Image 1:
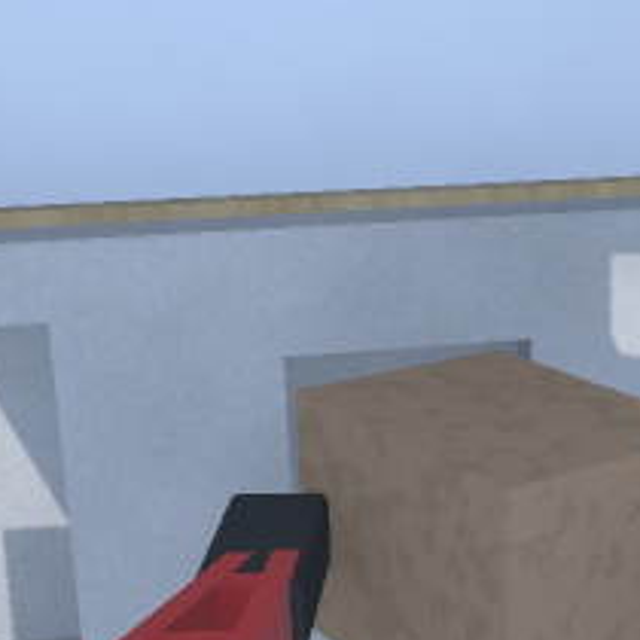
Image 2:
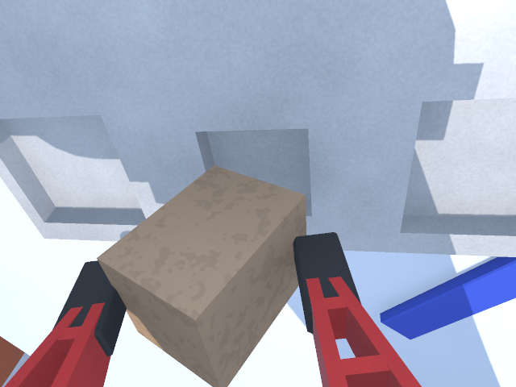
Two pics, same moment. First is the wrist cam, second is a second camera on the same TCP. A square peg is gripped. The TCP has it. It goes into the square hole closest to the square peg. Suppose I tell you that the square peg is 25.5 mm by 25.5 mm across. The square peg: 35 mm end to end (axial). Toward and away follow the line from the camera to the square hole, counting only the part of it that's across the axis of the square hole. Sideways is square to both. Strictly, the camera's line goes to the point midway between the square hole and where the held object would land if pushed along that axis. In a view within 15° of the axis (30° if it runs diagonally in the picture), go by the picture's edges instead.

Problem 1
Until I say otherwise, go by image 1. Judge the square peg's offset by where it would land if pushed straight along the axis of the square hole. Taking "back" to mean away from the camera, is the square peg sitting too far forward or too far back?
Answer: too far forward

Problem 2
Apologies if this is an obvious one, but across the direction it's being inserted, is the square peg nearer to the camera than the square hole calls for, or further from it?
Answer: nearer

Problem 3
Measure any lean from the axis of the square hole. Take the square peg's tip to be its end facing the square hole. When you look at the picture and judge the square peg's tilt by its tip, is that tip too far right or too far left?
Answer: The tip is too far left.

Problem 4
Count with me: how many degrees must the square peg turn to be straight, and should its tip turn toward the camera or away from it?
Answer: 11 degrees, away from the camera.

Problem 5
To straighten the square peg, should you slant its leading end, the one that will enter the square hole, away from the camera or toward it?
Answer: away

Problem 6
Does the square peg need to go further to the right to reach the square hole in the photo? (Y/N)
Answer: Y

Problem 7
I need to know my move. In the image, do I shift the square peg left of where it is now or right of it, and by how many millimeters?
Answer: Right of it, 1.8 mm

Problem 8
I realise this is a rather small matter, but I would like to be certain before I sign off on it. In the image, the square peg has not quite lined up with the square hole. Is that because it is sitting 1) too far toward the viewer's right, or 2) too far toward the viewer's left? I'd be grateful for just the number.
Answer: 2
